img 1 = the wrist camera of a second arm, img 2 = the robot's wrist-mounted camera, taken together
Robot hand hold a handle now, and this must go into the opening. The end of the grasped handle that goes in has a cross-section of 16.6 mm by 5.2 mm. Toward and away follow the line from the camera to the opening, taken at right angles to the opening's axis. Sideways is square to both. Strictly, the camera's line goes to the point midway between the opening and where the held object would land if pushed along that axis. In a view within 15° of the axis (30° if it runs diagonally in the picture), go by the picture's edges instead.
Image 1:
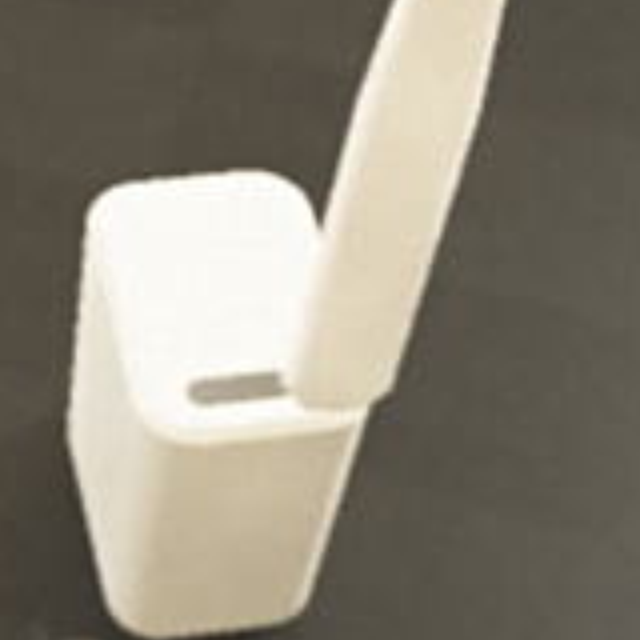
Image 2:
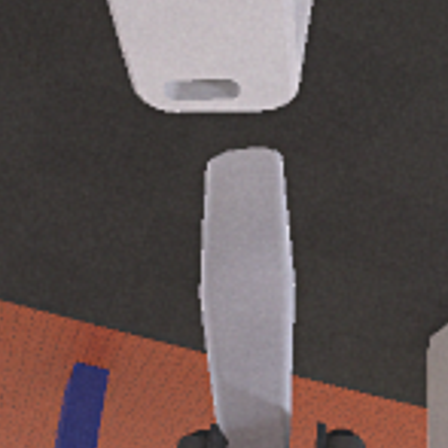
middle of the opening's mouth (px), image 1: [239, 388]
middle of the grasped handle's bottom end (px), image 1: [328, 406]
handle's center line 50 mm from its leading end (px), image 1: [425, 83]
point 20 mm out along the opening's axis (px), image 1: [258, 301]
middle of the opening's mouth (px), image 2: [201, 90]
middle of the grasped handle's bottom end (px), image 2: [244, 155]
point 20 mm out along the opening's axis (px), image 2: [184, 158]
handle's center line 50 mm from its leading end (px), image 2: [247, 300]
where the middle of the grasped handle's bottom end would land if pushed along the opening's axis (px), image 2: [249, 126]
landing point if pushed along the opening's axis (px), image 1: [318, 442]
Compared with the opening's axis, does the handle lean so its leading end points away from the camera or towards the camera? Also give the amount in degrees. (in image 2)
away, 21°
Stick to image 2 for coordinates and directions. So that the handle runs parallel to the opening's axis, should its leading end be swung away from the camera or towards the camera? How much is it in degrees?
towards, 21°
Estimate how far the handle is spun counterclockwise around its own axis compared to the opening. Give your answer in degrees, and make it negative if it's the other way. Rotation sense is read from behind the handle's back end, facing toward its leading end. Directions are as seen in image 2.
1
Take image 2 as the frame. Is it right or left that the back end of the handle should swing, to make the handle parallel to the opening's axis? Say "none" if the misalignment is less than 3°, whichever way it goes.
left
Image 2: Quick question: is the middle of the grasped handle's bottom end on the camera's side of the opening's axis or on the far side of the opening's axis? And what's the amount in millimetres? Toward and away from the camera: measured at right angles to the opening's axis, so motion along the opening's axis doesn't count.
far side, 9 mm
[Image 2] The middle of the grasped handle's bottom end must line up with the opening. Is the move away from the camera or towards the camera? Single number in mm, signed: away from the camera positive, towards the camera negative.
-9
